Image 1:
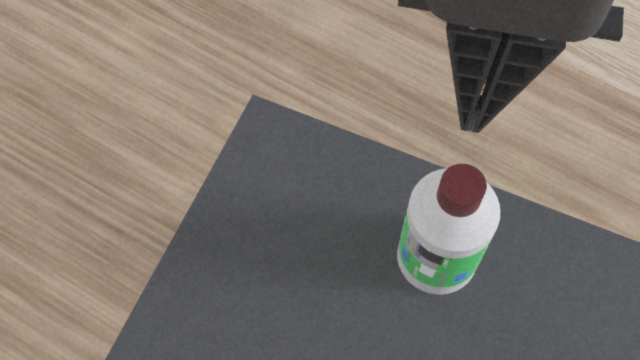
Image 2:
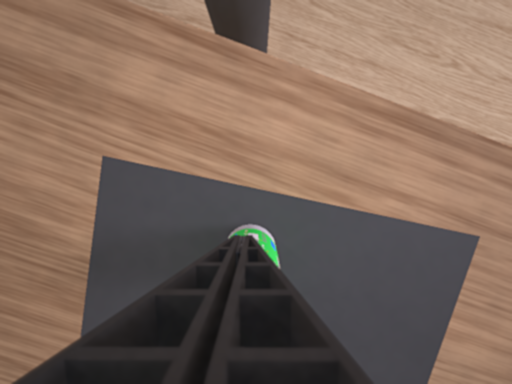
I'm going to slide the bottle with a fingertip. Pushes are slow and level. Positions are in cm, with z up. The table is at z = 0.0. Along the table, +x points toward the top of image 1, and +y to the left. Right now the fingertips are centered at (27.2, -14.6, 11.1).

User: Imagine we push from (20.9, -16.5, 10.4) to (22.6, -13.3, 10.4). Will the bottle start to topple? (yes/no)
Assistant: yes
